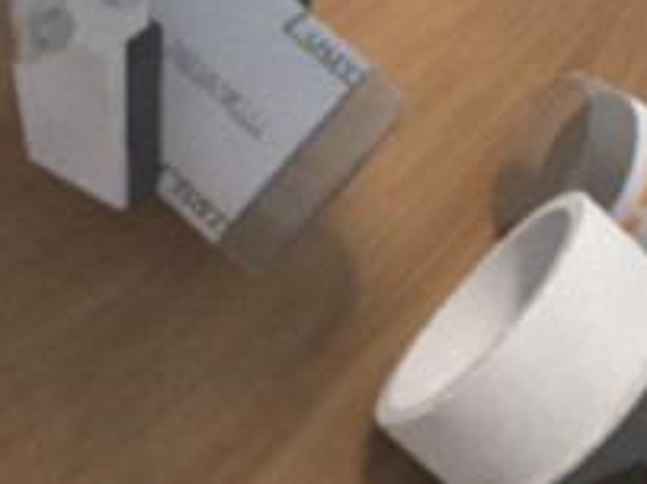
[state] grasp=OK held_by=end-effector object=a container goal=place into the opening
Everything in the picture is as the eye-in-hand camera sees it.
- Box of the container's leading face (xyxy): [264, 113, 405, 271]
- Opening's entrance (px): [479, 307]
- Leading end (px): [335, 193]
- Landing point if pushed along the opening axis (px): [471, 315]
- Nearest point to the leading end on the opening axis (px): [343, 184]
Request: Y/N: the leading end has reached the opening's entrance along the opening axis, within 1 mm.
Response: No
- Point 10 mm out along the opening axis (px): [434, 266]
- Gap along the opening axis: 29.4 mm
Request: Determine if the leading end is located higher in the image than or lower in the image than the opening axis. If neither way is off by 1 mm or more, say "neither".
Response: Lower
